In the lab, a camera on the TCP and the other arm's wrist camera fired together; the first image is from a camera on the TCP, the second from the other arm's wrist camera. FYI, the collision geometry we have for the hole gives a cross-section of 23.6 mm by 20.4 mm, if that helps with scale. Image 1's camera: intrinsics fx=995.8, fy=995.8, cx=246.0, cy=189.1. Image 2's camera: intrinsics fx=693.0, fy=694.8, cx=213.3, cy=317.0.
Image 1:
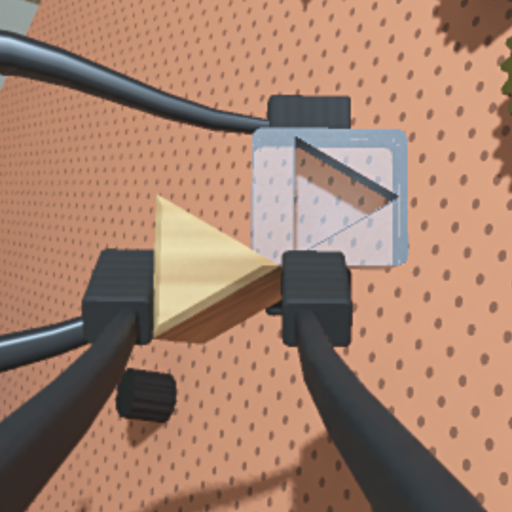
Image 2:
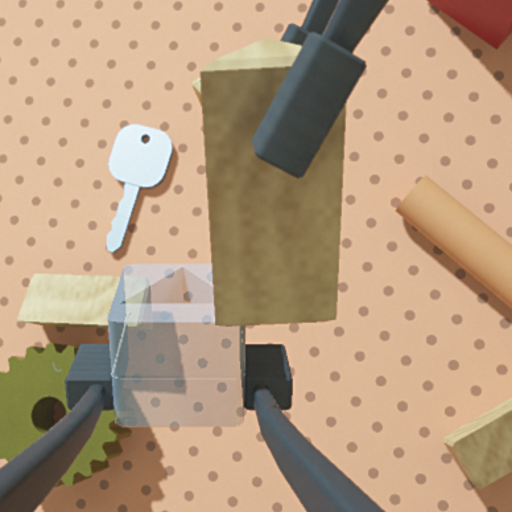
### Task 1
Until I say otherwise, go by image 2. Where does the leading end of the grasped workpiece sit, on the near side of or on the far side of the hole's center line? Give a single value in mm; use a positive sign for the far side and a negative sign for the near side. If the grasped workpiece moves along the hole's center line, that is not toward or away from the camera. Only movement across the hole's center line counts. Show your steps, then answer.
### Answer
Leading end at (273, 309), hole at (179, 290)
Gap along the axis ≈ 3.6 mm
Pushed straight in, it lands at (272, 327)
Its miss has a component of 36.4 px to the near side
Scale that way ≈ 2.11 px/mm
Offset = 36.4 / 2.11 = 17.3 mm
Final answer: -17.3
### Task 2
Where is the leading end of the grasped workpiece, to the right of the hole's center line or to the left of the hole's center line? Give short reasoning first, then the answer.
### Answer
Leading end at (273, 309), hole at (179, 290)
Gap along the axis ≈ 3.6 mm
Pushed straight in, it lands at (272, 327)
Its miss has a component of 92.5 px right
Scale that way ≈ 5.07 px/mm
Offset = 92.5 / 5.07 = 18.2 mm
Final answer: right
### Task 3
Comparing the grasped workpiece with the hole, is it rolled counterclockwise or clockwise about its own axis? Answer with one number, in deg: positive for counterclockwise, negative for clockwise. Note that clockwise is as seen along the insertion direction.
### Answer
0
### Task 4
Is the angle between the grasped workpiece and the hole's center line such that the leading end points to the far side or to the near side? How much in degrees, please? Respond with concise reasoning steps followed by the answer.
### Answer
If it were straight, the grasped workpiece would be seen about 65° from end-on
It's seen about 59° from end-on
Its rear end leans 65 - 59 = 6° to the near side, so its leading end points to the far side
Final answer: far side, 6°
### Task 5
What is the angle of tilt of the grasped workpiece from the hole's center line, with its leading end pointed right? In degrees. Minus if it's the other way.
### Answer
3
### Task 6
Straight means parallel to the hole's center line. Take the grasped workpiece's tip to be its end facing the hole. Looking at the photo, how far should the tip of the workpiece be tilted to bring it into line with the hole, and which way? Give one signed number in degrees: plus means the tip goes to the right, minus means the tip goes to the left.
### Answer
-3°
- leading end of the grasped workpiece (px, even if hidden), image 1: (237, 288)
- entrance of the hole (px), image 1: (329, 196)
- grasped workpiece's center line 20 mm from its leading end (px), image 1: (221, 279)
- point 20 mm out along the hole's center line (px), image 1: (336, 183)
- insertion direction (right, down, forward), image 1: [0.02, 0.12, 0.99]
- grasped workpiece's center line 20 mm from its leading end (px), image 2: (272, 208)
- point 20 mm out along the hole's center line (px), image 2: (177, 196)
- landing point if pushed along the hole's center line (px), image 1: (238, 288)
